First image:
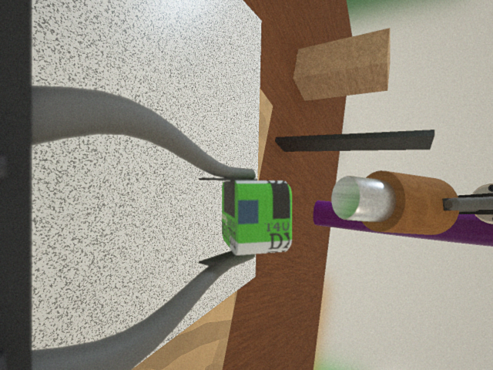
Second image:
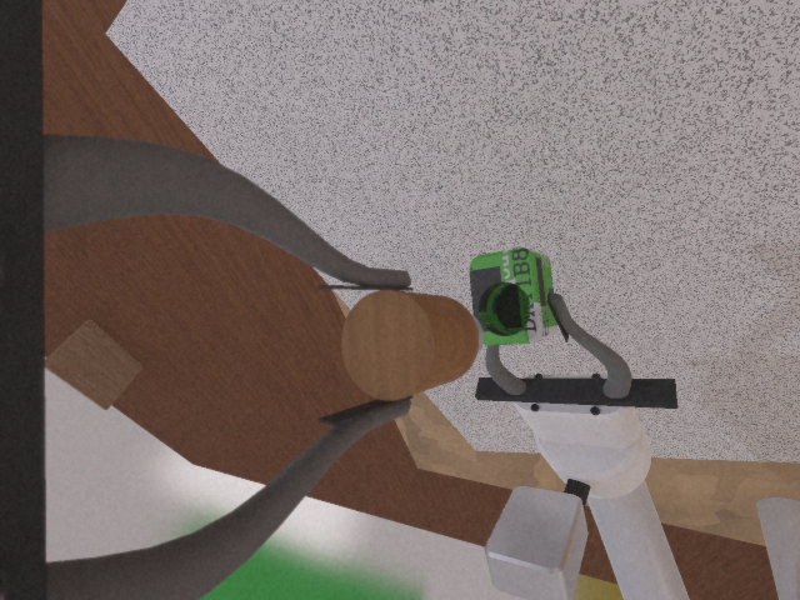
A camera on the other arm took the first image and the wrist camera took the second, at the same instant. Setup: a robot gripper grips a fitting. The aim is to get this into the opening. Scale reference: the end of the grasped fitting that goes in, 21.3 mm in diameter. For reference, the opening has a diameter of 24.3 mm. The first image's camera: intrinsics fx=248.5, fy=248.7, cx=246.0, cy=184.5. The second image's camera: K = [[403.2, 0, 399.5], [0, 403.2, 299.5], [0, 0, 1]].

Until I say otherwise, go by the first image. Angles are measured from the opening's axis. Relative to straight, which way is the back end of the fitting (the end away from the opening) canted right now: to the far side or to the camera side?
Far side
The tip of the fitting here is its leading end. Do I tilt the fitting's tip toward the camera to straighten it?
No.
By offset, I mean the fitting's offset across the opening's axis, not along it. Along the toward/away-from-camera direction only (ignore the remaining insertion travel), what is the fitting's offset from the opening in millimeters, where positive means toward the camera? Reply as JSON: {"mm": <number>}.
{"mm": 10.2}
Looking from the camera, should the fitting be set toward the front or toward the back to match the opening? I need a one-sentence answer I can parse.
It should be set toward the back.
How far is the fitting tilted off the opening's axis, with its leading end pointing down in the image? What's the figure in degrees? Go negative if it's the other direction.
-5.6
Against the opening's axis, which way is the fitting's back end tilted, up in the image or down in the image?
down
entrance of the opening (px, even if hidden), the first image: [279, 213]
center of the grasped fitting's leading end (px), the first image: [344, 197]
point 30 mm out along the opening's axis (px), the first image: [333, 211]
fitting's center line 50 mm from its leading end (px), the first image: [422, 205]
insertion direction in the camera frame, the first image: [-0.97, 0.00, -0.26]
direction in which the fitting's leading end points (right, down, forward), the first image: [-0.95, -0.10, -0.29]
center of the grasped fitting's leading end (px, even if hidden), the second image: [458, 336]
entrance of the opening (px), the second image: [503, 309]
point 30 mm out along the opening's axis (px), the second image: [473, 311]
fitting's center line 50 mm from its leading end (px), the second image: [392, 343]
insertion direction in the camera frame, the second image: [0.59, -0.01, 0.81]
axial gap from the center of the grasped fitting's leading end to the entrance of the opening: 29.8 mm
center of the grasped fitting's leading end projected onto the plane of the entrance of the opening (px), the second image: [489, 331]
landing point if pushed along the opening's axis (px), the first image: [287, 198]
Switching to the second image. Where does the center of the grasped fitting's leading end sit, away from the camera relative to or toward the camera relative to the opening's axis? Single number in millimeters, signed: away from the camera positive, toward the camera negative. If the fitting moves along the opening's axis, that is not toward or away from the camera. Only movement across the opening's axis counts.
+8.2
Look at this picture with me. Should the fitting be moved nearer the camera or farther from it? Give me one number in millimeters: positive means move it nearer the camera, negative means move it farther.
+8.2 mm
